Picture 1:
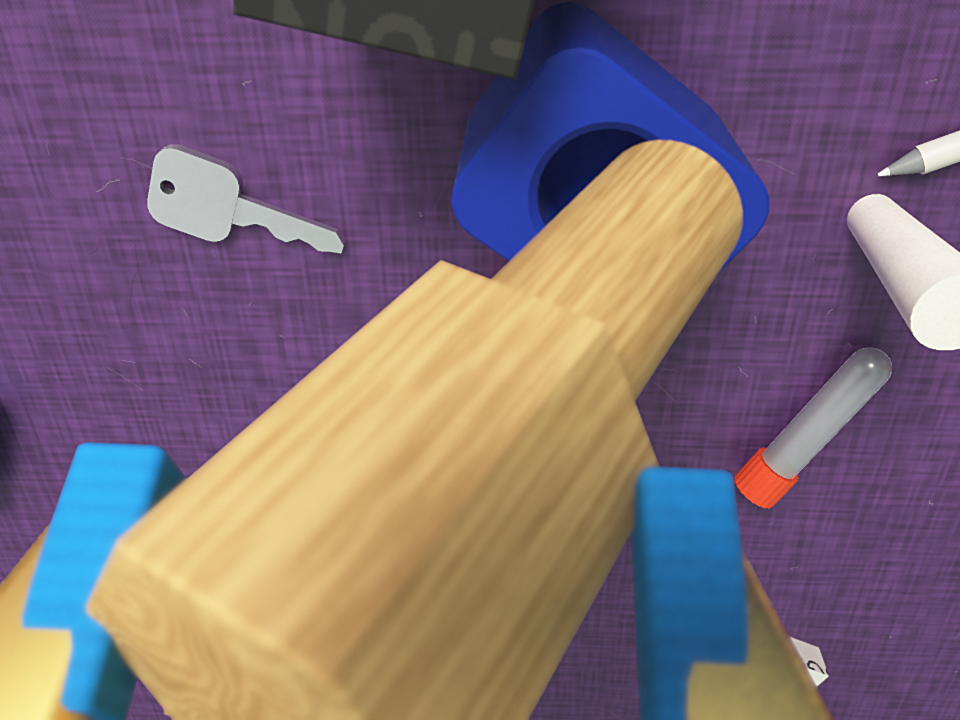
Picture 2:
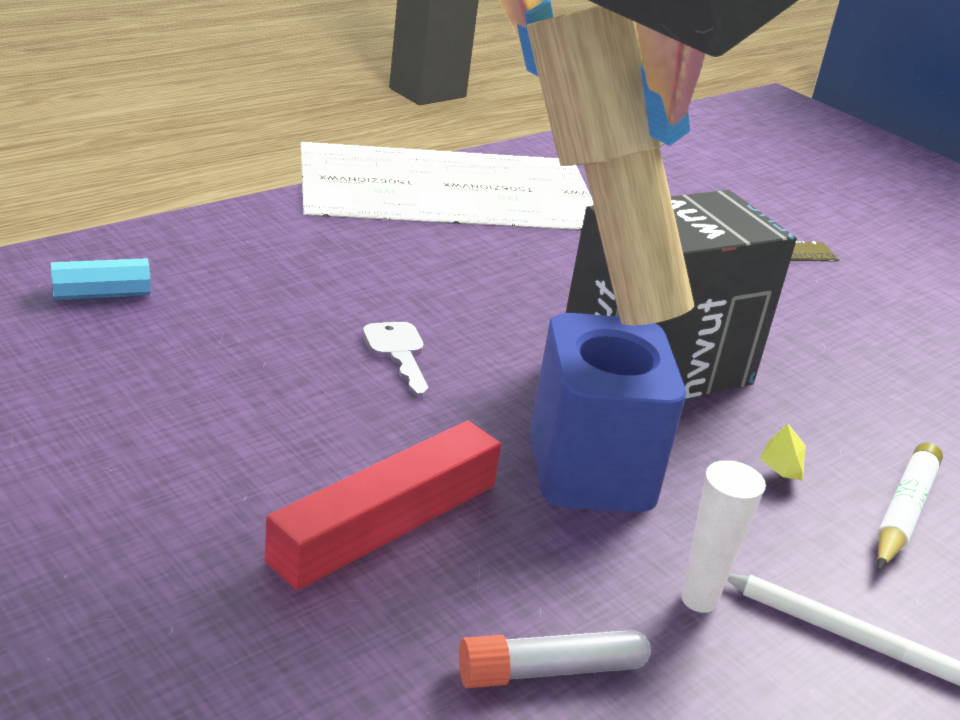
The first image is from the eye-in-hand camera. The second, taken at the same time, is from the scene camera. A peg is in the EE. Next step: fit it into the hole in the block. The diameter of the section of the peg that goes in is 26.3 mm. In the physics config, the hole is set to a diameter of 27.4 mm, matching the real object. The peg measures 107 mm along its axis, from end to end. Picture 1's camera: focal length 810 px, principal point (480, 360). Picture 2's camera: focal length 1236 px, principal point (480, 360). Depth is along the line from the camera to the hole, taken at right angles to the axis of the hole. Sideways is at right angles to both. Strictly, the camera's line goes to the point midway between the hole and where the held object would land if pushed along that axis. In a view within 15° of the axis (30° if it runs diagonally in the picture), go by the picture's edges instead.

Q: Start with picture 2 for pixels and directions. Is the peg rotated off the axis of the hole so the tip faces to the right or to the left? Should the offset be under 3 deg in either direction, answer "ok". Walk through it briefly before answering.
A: Tip at (657, 312)
50 mm back along its center line: (625, 174)
If it were straight, that would be at (687, 183)
The difference has a component of 62.9 px to the left
At about 2.99 px/mm, that's 62.9 / 2.99 = 21.0 mm
Its back end leans asin(21.0 / 50) = 25° that way, so its tip points to the right
Final answer: right

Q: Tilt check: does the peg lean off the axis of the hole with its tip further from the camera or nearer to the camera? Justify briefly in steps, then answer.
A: If it were straight, the peg would be seen about 62° from end-on
It's seen about 76° from end-on
Its back end leans 76 - 62 = 14° further from the camera, so its tip points nearer to the camera
Final answer: nearer

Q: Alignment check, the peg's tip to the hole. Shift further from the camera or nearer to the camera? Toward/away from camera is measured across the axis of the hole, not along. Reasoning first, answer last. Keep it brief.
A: Picture 2: tip at (657, 312), hole at (617, 351)
Picture 1: tip at (667, 212), hole at (605, 199)
Let g be the gap along the axis, d the offset away from picture 2's camera, and s the offset to the right in picture 2
s ≈ 10.5 mm
In picture 2 it looks 16.3 mm out along the axis: 0.86 g + 0.51 d - 0.01 s = 16.3
In picture 1 it looks 4.7 mm out along the axis: 0.38 g - 0.86 d - 0.35 s = 4.7
Solving: g = 19.7 mm, d = -1.0 mm
Final answer: further

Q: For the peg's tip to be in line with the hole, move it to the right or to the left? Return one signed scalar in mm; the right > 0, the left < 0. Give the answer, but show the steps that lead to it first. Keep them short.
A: Tip at (657, 312), hole at (617, 351)
Gap along the axis ≈ 19.6 mm
Pushed straight in, it lands at (645, 359)
Its miss has a component of 29.2 px to the right
Scale that way ≈ 2.79 px/mm
Offset = 29.2 / 2.79 = 10.5 mm
Final answer: -10.5
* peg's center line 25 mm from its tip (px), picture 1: (611, 280)
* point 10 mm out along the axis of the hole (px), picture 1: (609, 218)
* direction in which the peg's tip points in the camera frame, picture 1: [0.51, -0.55, 0.67]
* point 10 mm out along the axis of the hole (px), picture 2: (623, 328)
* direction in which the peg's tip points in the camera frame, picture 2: [0.25, 0.94, 0.24]
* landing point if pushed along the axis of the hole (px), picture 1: (653, 173)
